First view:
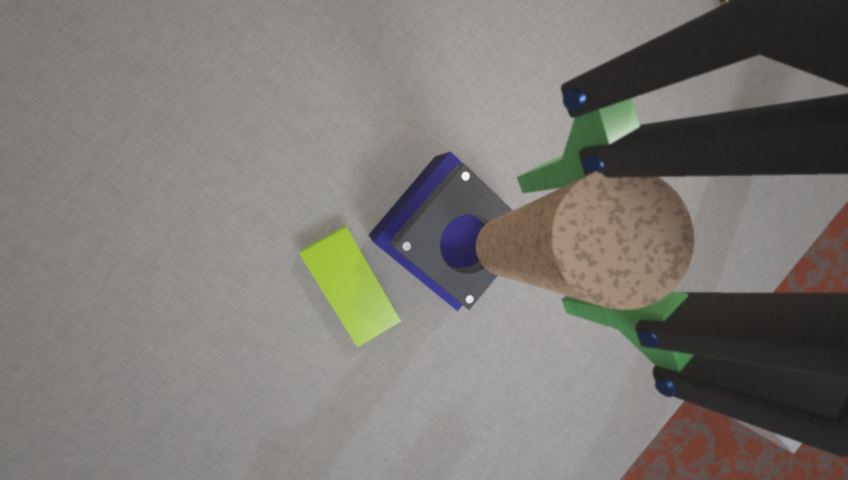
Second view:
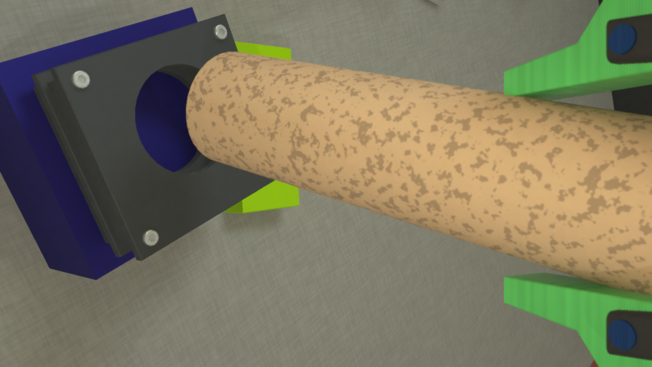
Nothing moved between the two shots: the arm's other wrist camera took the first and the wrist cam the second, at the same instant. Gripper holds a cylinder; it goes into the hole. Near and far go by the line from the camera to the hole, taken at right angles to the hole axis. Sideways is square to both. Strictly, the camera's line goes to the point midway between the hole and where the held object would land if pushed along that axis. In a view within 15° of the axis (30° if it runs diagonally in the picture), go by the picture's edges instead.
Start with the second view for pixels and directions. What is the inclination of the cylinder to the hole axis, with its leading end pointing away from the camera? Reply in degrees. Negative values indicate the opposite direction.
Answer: -4
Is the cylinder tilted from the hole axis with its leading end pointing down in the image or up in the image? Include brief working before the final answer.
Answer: Leading end at [230, 107]
50 mm back along its center line: [376, 142]
If it were straight, that would be at [364, 87]
The difference has a component of 57.2 px down in the image
At about 4.4 px/mm, that's 57.2 / 4.4 = 13.0 mm
Its rear end leans asin(13.0 / 50) = 15° that way, so its leading end points up in the image
=> up
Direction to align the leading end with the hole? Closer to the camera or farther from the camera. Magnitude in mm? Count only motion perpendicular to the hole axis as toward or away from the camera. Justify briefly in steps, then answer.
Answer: The second view: leading end at [230, 107], hole at [186, 119]
The first view: leading end at [505, 246], hole at [469, 244]
Let g be the gap along the axis, d the offset away from the second view's camera, and s the offset downward in the second view
s ≈ -1.4 mm
In the second view it looks 12.6 mm out along the axis: 0.54 g + 0.84 d + 0.01 s = 12.6
In the first view it looks 18.0 mm out along the axis: 0.36 g - 0.47 d - 0.81 s = 18.0
Solving: g = 36.1 mm, d = -8.2 mm
=> 8.2 mm farther
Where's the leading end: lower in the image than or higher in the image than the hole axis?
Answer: higher
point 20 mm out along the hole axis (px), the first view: [480, 249]
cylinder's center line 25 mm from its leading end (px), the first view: [517, 245]
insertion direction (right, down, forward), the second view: [-0.72, 0.00, 0.70]
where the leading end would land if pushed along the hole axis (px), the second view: [163, 118]
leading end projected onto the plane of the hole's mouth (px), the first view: [480, 237]
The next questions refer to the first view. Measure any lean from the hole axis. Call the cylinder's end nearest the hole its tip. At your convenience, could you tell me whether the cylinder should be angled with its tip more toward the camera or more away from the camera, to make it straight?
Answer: Toward
